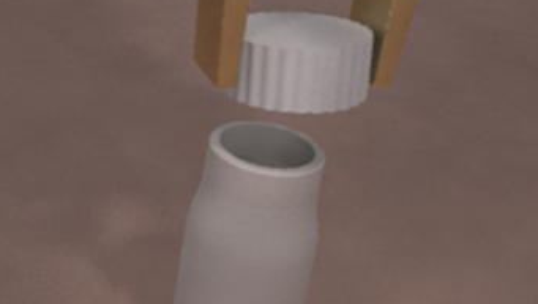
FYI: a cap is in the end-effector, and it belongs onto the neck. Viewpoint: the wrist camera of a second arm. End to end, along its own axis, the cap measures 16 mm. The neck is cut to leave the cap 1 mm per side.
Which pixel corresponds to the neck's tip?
[267, 145]

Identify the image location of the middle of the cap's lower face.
[291, 88]

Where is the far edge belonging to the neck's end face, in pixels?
[271, 123]

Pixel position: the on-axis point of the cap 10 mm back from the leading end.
[294, 52]

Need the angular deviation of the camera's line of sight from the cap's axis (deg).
71.7

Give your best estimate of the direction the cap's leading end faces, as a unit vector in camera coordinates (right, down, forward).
[0.01, 0.95, 0.31]

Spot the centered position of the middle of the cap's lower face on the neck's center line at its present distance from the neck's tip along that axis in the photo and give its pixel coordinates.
[278, 82]

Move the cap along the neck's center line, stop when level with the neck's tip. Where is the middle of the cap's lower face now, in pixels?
[279, 152]

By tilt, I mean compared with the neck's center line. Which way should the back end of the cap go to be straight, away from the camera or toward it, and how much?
Toward the camera, 3.8 degrees.

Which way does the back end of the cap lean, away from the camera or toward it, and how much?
Away from the camera, 3.8 degrees.

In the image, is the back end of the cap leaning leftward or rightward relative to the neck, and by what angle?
Leftward, 6.1°

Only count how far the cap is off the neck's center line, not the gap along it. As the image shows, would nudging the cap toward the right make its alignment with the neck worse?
Yes

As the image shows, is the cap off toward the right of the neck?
Yes

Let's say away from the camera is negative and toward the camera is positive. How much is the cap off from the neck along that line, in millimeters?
+3 mm
